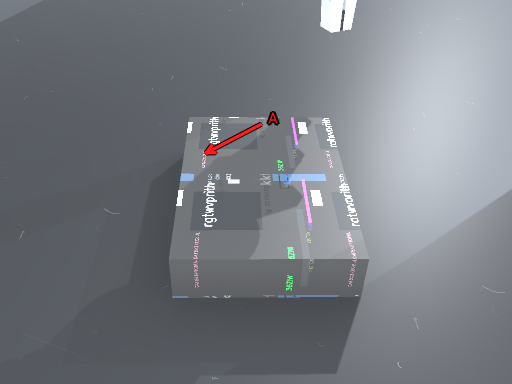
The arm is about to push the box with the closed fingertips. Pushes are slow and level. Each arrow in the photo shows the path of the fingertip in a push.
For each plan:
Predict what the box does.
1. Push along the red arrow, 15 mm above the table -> It slides, and turns counterclockwise by about 25° (seen from above).
